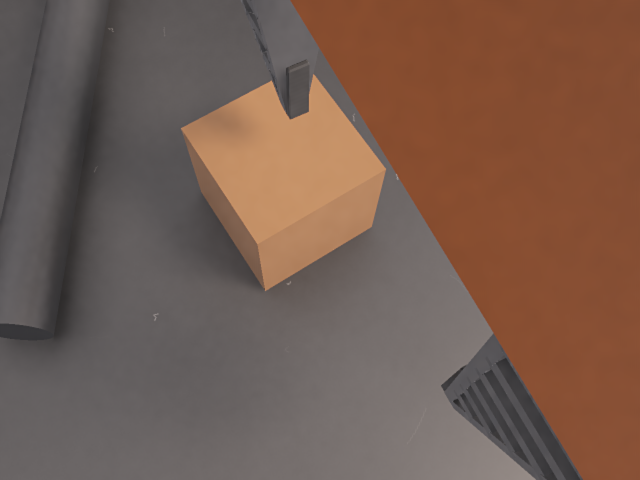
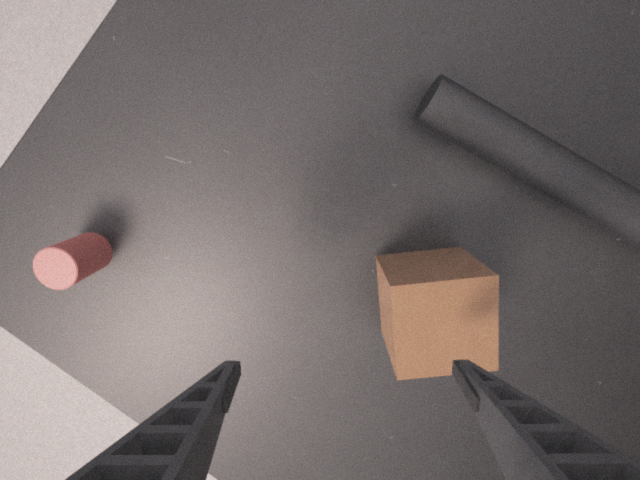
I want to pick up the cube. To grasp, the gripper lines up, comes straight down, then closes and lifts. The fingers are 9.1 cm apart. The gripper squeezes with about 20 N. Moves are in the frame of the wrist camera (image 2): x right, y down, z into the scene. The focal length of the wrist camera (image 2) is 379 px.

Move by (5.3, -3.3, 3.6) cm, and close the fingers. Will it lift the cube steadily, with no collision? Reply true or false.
true

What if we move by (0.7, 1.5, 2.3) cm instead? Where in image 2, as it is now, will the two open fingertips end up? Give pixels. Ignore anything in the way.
(265, 382) and (449, 381)

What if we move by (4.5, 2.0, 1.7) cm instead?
(342, 396) and (534, 396)
